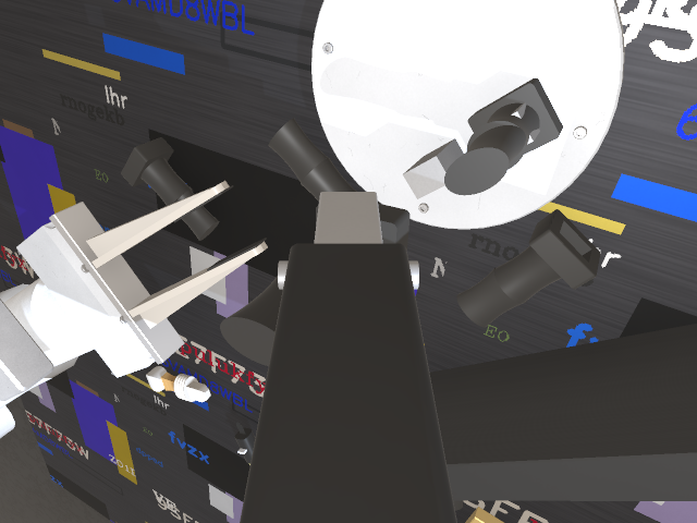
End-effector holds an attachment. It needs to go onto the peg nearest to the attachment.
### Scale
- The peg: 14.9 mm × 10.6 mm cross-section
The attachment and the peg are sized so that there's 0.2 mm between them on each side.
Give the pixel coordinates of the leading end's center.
[369, 232]
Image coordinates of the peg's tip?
[426, 178]
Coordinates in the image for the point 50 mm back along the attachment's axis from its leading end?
[269, 329]
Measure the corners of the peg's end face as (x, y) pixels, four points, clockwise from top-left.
[402, 174], [436, 155], [451, 182], [417, 199]
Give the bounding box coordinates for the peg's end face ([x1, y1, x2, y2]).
[402, 155, 451, 199]
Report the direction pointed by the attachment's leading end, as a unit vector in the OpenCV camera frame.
[0.46, -0.46, 0.76]
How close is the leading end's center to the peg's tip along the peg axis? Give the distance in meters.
0.0442 m
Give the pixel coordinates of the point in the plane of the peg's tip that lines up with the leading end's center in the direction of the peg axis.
[422, 180]
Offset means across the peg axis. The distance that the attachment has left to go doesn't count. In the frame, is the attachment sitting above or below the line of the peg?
Below
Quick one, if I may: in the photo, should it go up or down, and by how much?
Up, 1.1 mm
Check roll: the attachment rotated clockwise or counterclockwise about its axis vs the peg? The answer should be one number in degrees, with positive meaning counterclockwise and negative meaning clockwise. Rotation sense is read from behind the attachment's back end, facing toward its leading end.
-38
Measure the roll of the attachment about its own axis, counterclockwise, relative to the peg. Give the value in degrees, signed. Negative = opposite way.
-38
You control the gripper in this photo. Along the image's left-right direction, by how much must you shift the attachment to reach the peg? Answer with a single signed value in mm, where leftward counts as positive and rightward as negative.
-1.5 mm
